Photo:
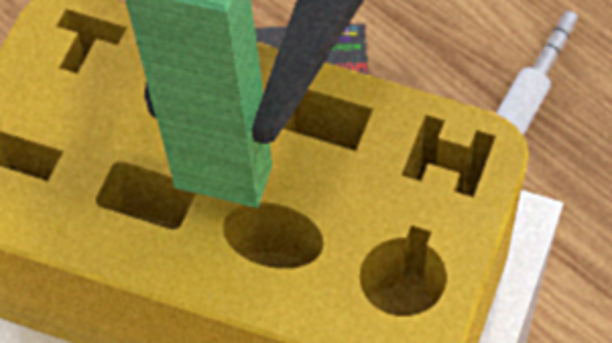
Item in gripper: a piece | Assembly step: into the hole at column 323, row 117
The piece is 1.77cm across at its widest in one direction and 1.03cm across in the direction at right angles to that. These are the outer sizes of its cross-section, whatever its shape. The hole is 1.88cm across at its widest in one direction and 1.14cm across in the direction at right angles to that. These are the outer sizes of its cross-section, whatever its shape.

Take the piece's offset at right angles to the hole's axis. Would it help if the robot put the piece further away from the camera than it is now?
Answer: Yes
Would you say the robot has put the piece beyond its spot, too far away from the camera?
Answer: No
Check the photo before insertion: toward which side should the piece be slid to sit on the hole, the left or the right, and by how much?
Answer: The right, 22.0 mm
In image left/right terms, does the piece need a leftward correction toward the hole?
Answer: No
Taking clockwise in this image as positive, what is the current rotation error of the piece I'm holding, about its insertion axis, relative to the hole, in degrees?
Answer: -4°
